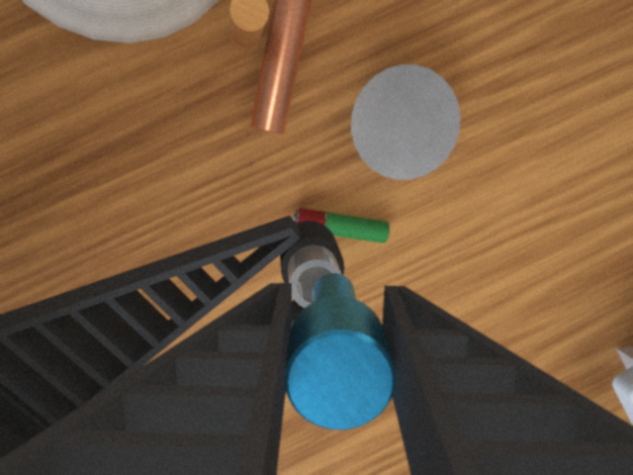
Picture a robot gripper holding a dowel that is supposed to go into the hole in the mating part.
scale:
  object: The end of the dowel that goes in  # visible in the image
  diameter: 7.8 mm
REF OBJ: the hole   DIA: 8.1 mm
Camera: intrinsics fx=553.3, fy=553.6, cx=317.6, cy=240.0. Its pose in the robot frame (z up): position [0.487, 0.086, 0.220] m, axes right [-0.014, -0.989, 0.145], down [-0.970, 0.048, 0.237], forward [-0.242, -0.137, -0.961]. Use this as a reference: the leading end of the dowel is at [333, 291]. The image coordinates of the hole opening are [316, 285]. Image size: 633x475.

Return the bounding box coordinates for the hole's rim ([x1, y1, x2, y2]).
[296, 266, 336, 303]
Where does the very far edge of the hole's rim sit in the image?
[321, 302]
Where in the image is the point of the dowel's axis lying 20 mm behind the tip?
[336, 336]
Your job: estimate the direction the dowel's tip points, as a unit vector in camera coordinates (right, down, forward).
[0.00, -0.25, 0.97]
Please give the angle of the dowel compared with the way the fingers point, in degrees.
0
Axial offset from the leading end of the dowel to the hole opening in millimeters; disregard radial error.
9 mm
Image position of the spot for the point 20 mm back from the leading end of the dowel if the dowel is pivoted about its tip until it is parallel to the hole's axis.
[348, 342]
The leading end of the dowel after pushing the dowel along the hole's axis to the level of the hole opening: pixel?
[328, 273]
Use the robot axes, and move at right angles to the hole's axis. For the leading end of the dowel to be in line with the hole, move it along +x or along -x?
-x
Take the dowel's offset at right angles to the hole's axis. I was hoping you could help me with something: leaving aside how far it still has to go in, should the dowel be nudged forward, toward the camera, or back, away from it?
back
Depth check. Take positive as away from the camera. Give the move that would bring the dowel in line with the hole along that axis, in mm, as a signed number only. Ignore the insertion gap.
+2
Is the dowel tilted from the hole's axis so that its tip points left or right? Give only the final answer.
Right
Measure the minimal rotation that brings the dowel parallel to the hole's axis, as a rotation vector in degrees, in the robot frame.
[5, -3, 1]
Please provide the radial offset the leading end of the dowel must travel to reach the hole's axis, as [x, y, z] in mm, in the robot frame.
[-2.5, 2.3, -0.3]
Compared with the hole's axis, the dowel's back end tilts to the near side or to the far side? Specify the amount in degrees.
4° to the near side
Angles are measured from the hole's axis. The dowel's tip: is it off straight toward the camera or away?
Away, by 4°.
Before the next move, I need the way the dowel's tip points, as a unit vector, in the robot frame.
[0.01, -0.15, -0.99]
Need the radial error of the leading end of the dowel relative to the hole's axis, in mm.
3
